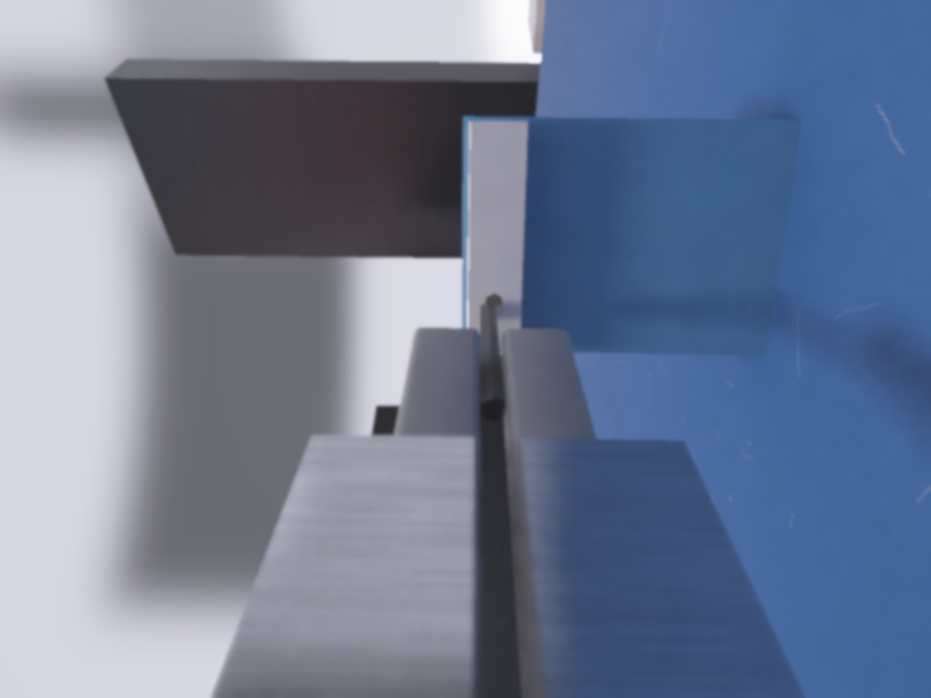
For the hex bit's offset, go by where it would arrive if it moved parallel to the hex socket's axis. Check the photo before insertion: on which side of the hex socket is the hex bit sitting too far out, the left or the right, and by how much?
The left, 2 mm
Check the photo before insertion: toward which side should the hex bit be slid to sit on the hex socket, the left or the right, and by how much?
The right, 2 mm
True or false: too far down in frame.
True
